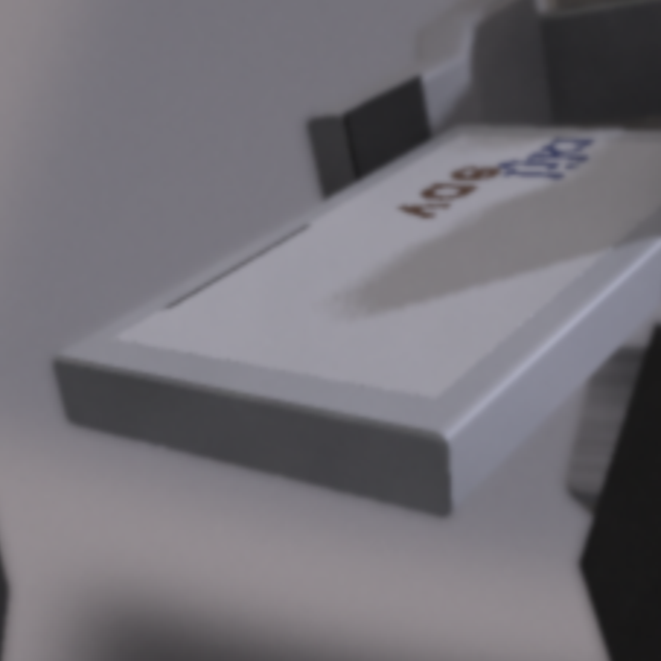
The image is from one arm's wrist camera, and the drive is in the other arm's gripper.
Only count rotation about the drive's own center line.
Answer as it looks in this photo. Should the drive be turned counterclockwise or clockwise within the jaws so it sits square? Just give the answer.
counterclockwise
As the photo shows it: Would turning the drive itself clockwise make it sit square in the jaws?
no
